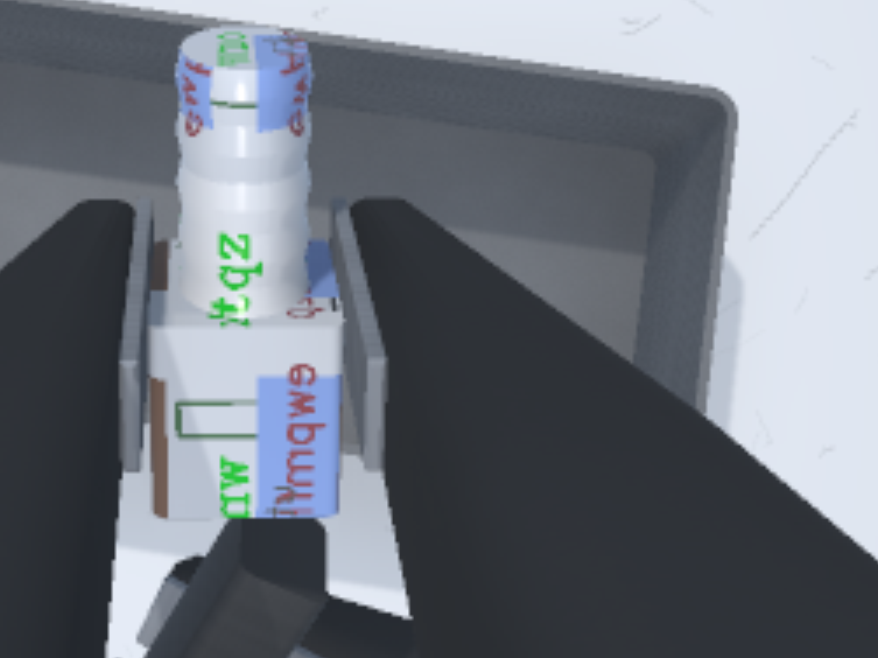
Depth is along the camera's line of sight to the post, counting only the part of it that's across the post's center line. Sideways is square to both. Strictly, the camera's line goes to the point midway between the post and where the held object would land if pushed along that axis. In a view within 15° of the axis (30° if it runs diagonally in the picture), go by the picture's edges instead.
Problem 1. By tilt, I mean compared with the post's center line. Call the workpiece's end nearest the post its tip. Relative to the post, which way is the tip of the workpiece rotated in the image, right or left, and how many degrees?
Right, 27 degrees

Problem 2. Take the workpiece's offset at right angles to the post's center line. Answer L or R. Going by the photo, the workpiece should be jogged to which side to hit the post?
R

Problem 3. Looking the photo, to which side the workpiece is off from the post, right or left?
Left

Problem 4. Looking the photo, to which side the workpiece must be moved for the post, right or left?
Right

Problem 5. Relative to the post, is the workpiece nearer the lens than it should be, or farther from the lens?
Nearer

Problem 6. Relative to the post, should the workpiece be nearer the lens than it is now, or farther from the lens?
Farther
